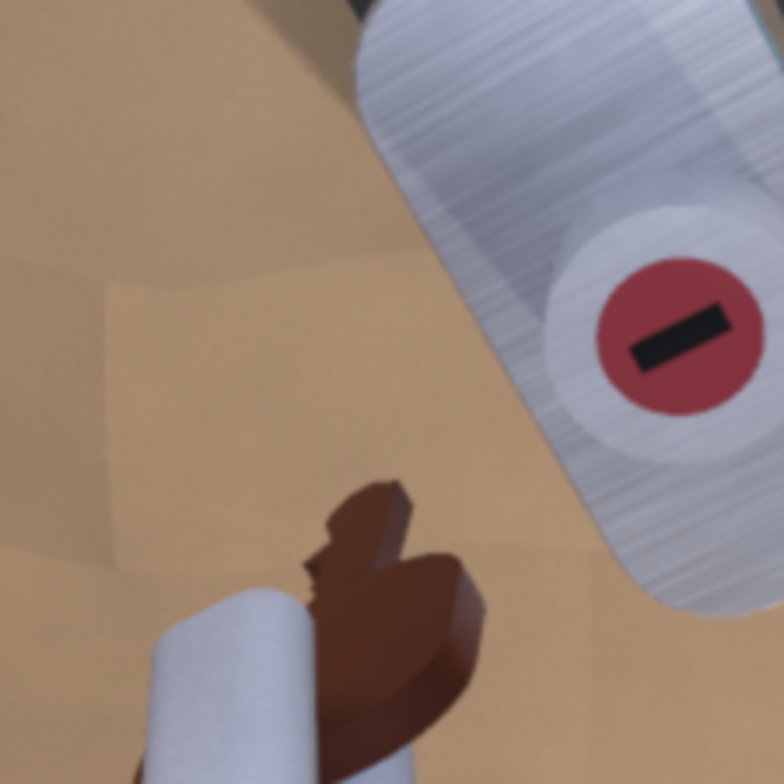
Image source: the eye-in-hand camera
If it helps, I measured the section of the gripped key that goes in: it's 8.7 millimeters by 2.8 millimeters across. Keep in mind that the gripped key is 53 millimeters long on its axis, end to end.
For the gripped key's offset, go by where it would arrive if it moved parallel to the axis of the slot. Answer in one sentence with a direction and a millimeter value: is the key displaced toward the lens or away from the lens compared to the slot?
It is displaced 18 mm away from the lens.

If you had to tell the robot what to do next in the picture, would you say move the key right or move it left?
I'd say move it right.
